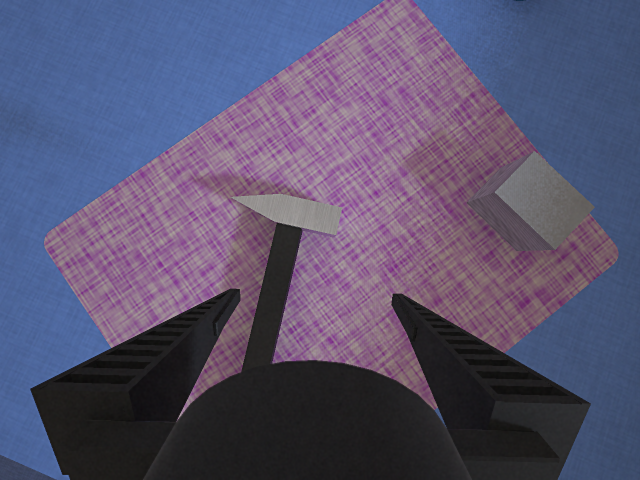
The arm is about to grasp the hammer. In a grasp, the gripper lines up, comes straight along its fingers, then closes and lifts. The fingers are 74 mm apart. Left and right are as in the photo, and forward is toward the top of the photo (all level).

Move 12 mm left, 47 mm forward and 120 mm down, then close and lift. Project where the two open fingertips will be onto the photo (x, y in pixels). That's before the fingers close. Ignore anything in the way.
[268, 228] and [341, 230]

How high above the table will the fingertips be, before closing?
6 mm

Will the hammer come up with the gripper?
Yes.

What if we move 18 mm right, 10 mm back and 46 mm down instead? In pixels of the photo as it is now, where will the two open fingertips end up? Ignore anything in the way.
[288, 298] and [397, 302]

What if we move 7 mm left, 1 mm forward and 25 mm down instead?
[243, 286] and [367, 290]

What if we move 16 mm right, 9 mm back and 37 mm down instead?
[284, 298] and [399, 302]

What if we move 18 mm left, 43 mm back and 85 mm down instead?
[250, 331] and [339, 333]
